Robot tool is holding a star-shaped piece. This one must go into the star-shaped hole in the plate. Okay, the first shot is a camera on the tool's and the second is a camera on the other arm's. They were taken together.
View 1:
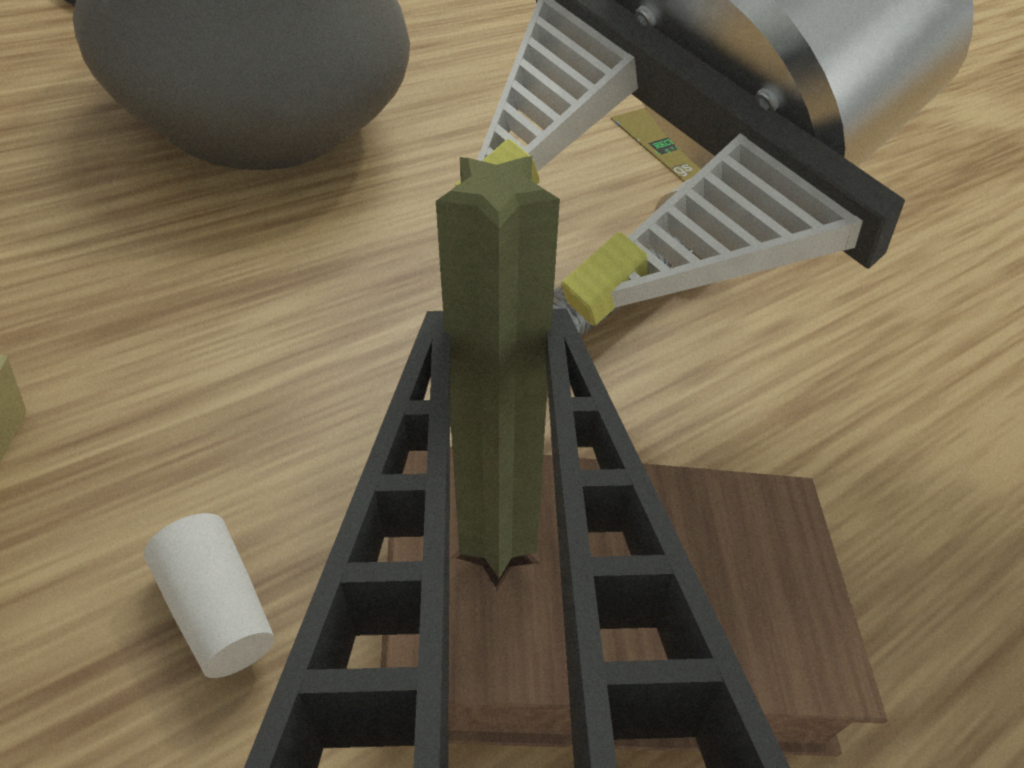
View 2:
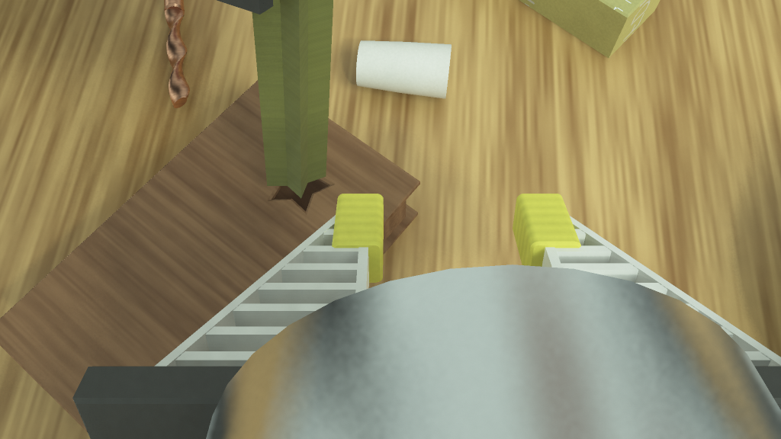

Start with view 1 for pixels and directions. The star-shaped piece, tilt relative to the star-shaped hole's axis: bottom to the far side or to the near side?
Far side
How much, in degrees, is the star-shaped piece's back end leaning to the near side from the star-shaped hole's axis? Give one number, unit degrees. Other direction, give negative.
3
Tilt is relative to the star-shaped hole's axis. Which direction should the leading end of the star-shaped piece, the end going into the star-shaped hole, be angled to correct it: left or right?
left
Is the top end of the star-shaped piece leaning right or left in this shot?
Left.
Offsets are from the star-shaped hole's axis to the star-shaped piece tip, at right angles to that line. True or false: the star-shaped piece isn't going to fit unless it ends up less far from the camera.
False
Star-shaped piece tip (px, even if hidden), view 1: (497, 544)
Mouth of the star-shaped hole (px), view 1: (495, 548)
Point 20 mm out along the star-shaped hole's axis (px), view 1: (513, 495)
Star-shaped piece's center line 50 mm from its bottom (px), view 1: (497, 389)
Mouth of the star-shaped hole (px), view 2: (298, 182)
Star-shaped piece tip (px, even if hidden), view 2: (295, 175)
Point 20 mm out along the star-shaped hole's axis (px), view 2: (287, 144)
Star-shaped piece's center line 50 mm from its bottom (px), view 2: (291, 30)
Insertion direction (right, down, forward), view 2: [0.00, 0.42, 0.91]
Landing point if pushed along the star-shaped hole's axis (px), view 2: (296, 181)
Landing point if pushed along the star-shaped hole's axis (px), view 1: (495, 551)
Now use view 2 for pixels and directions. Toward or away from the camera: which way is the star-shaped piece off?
Away from the camera
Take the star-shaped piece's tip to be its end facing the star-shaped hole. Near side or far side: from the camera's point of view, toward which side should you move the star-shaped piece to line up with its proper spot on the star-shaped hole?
Near side
